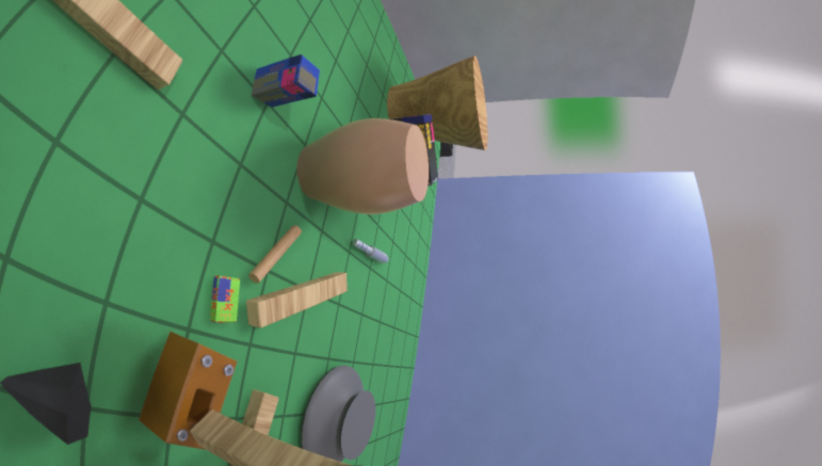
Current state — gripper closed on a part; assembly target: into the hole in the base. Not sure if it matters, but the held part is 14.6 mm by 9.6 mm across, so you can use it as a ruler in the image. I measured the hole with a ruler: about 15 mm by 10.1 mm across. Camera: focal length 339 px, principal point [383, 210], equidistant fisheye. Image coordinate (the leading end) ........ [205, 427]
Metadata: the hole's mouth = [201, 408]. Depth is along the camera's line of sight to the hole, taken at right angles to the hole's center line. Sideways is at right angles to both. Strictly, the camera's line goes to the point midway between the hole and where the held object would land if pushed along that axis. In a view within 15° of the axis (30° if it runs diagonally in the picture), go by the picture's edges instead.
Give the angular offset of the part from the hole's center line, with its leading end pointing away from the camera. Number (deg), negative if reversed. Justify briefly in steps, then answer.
Leading end at [205, 427]
30 mm back along its center line: [261, 456]
If it were straight, that would be at [259, 456]
The difference has a component of 1.7 px farther from the camera
At about 1.67 px/mm, that's 1.7 / 1.67 = 1.0 mm
Its rear end leans asin(1.0 / 30) = 2° that way, so its leading end points closer to the camera
So: -2

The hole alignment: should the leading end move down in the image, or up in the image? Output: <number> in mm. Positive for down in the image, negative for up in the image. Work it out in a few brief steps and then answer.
Leading end at [205, 427], hole at [201, 408]
Gap along the axis ≈ 4.9 mm
Pushed straight in, it lands at [197, 422]
Its miss has a component of 14.4 px down in the image
Scale that way ≈ 2.22 px/mm
Offset = 14.4 / 2.22 = 6.5 mm
So: -6.5

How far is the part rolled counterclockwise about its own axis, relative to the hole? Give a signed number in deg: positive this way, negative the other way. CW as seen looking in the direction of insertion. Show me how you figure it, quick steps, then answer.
Across its leading end, its midline runs from [194, 437] to [215, 417]
Matched to the hole, that would run from [200, 441] to [209, 412]
So it's rolled about 37° clockwise
So: -37

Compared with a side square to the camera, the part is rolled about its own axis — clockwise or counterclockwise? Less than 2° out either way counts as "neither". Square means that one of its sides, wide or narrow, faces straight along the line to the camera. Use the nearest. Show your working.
Across its leading end, its midline runs from [194, 437] to [215, 417]
Square to the camera, that would run from [198, 440] to [212, 413]
So it's rolled about 23° clockwise
So: Clockwise

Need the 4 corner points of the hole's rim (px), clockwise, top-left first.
[197, 389], [214, 394], [205, 425], [187, 421]

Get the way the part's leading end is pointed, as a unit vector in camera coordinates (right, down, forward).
[-0.93, 0.00, 0.36]
